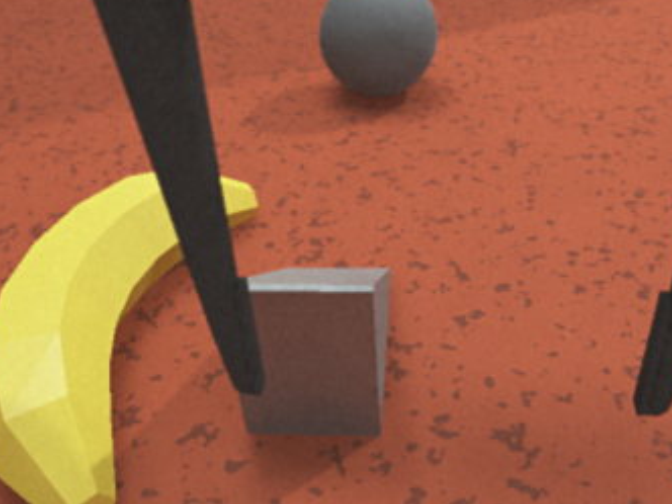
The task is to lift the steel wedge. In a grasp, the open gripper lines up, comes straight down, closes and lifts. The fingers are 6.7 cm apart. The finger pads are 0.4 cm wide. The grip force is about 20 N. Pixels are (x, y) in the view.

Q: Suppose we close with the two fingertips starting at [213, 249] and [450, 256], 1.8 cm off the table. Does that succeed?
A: No
